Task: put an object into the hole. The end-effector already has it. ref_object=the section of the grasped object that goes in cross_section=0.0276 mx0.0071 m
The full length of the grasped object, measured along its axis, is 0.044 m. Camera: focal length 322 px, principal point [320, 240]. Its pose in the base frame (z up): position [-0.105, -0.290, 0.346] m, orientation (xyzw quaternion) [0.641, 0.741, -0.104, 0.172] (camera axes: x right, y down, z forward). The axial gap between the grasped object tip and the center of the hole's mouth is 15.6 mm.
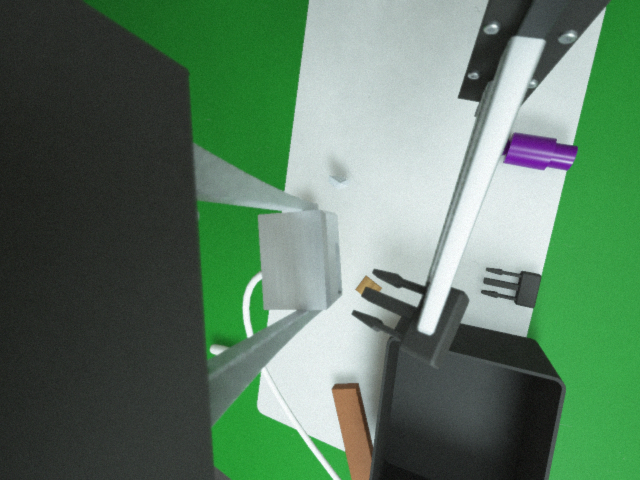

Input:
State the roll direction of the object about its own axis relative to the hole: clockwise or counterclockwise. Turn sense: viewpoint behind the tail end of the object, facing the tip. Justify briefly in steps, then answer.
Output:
Across its tip, its midline runs from [354, 316] to [377, 270]
Matched to the hole, that would run from [361, 317] to [370, 268]
So it's rolled about 27° clockwise
=> clockwise
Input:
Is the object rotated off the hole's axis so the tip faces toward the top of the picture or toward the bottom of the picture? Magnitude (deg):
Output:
up, 18 degrees
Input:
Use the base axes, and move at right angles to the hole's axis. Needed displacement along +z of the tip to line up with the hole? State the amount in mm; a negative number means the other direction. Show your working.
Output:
Move toward the bottom of the picture ≈ -13.4 mm, along [0.96, 0.22, 0.17]
Move to the far side ≈ 8.9 mm, along [0.19, -0.08, -0.98]
z: -13.4 × 0.17 + 8.9 × -0.98 = -11.0 mm
=> -11.0
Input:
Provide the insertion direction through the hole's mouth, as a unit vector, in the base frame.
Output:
[0.20, -0.97, 0.12]
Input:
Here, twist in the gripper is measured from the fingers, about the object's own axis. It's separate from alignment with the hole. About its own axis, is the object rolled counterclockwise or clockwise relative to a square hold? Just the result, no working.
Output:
clockwise
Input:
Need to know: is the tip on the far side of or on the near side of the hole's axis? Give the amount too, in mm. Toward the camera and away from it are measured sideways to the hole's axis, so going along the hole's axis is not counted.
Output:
Unclear from this view: probably between 16.0 mm to the near side and 6.0 mm to the near side. A closer look or another angle would help.
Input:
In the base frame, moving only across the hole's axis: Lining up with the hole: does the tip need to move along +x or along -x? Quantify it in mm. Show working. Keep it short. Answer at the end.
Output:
Move toward the bottom of the picture ≈ -13.4 mm, along [0.96, 0.22, 0.17]
Move to the far side ≈ 8.9 mm, along [0.19, -0.08, -0.98]
x: -13.4 × 0.96 + 8.9 × 0.19 = -11.2 mm
=> -x, 11.2 mm
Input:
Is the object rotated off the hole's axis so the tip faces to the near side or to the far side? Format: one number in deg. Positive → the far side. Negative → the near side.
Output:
30
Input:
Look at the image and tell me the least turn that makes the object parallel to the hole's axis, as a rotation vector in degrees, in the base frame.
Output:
[-31, -5, 14]
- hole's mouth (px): [338, 267]
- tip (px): [366, 293]
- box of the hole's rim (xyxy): [335, 240, 341, 295]
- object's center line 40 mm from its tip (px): [443, 326]
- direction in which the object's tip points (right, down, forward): [-0.66, -0.21, 0.72]
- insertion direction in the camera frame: [-0.96, 0.06, 0.28]
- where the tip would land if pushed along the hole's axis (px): [335, 293]
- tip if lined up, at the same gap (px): [367, 266]
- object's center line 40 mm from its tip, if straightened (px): [454, 292]
